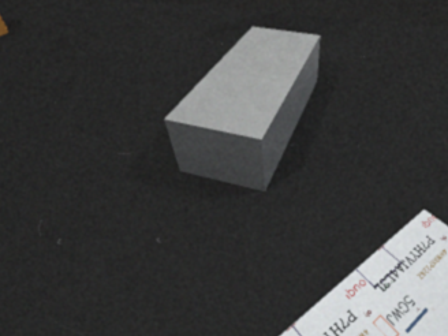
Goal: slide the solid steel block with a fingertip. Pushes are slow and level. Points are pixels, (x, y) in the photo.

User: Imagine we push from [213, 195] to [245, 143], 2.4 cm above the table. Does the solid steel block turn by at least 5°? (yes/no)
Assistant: no
